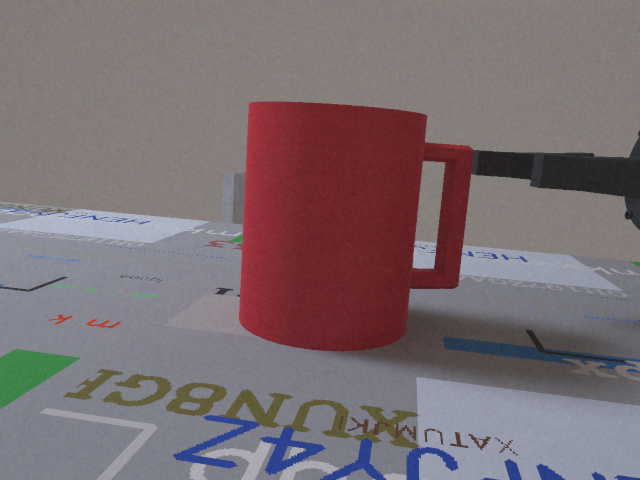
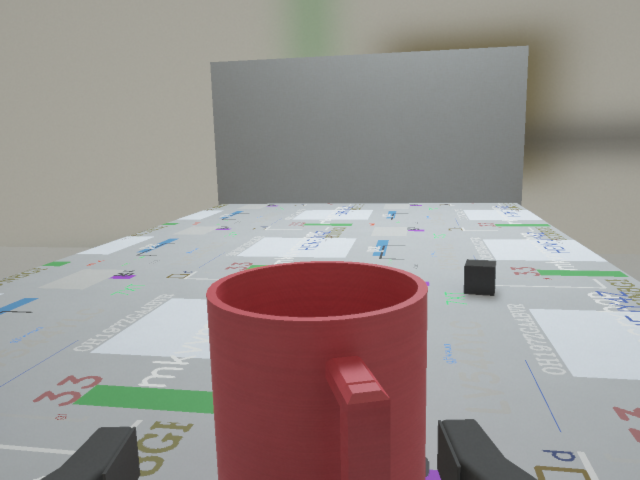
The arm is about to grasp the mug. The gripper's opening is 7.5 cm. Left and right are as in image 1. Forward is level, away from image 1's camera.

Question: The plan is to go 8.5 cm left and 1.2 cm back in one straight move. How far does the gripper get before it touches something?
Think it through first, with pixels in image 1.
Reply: Path of the gripper's tip: (501, 165) to (321, 153)
Height above the table: 8.4 cm to 8.4 cm
After 4.6 cm, a finger hits the mug at (394, 169).
Answer: About 4.6 cm
